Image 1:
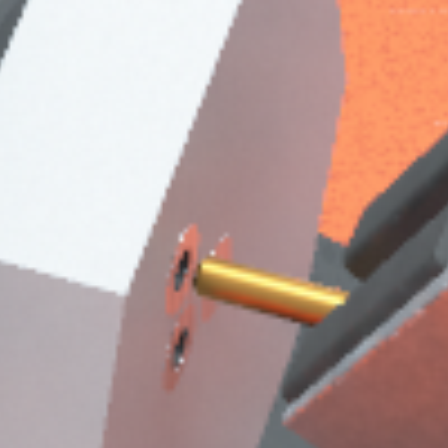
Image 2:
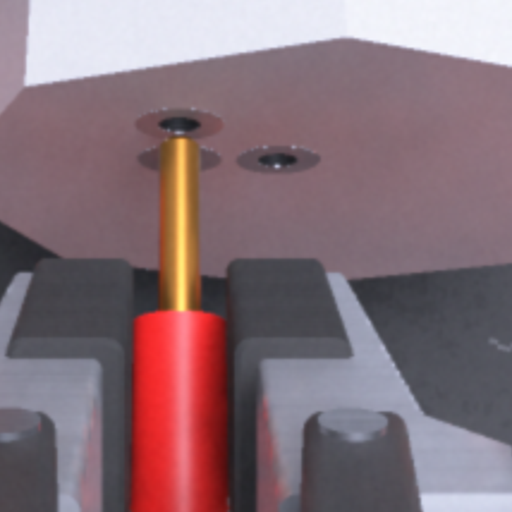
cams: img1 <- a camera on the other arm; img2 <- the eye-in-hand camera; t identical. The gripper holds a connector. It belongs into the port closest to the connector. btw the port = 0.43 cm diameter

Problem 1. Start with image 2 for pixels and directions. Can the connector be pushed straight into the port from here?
Yes. It's lined up and straight, so push it straight in.
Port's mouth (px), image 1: x=181, y=270
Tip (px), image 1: x=197, y=274
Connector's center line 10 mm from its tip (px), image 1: x=298, y=301
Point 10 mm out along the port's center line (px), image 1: x=282, y=297
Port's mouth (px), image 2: x=179, y=124
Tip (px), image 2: x=179, y=139
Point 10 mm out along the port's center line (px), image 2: x=178, y=222
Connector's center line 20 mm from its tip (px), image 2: x=179, y=344
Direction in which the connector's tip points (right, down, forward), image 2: [0.00, -0.86, 0.51]
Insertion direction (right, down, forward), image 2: [0.01, -0.86, 0.51]
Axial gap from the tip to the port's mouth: 1.6 mm
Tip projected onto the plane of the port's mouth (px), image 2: x=179, y=124
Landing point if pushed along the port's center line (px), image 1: x=181, y=270
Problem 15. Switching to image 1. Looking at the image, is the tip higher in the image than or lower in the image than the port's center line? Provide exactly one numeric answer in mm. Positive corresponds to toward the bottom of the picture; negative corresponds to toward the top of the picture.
0.0
